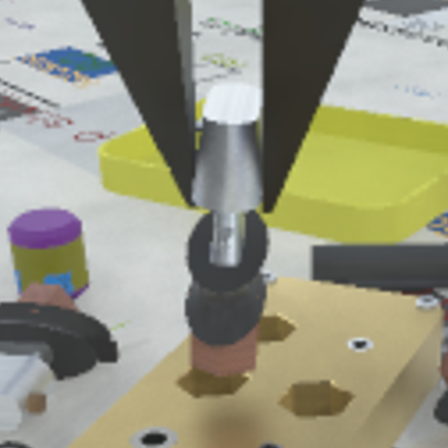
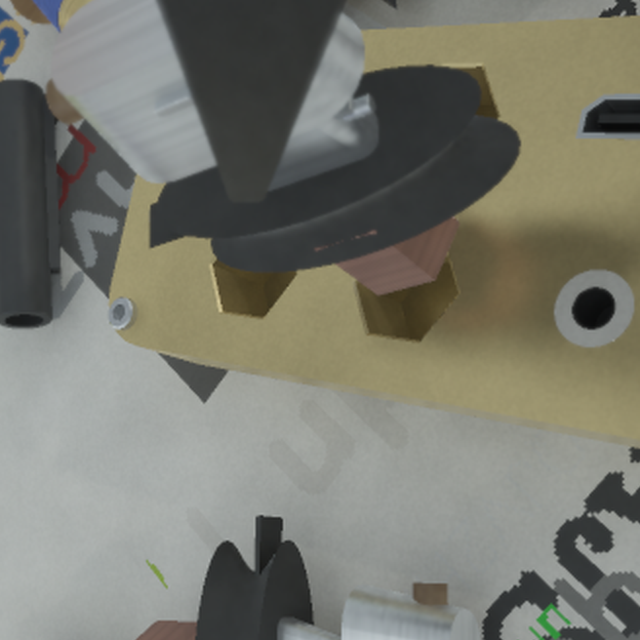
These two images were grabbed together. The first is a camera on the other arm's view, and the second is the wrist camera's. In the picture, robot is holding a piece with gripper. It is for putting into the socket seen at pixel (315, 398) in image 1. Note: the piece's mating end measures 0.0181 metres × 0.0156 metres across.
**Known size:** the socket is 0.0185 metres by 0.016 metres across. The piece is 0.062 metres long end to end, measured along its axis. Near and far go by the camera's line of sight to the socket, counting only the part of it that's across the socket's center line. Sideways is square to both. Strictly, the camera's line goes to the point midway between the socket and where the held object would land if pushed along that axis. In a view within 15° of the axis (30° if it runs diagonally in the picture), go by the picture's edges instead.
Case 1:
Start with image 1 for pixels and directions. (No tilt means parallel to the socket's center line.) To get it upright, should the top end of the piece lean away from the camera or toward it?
away
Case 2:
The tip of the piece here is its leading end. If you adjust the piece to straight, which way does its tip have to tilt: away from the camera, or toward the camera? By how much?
Toward the camera, 2 degrees
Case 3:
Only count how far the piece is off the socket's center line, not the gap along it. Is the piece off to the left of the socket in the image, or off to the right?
It's off to the left.
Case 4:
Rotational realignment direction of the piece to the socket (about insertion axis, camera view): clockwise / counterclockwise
clockwise
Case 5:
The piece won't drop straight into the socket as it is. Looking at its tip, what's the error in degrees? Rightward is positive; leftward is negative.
-5°
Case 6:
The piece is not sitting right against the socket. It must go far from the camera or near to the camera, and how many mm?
Near to the camera, by 7 mm.
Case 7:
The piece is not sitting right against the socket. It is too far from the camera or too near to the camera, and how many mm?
Too far from the camera, by 7 mm.
